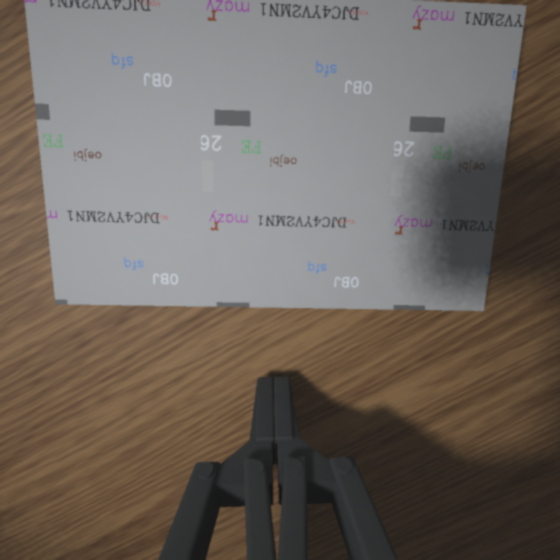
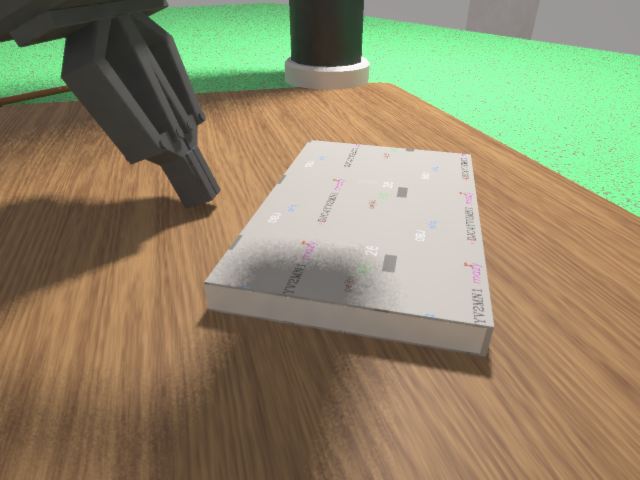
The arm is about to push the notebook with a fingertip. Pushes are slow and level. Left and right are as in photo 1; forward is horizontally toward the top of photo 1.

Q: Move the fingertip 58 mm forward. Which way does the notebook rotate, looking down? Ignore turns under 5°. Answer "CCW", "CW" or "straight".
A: straight

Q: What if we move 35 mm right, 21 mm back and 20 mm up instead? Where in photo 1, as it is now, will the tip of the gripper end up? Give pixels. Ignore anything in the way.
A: [372, 469]

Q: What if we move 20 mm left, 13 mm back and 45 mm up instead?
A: [203, 517]

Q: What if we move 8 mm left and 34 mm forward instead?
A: [252, 309]
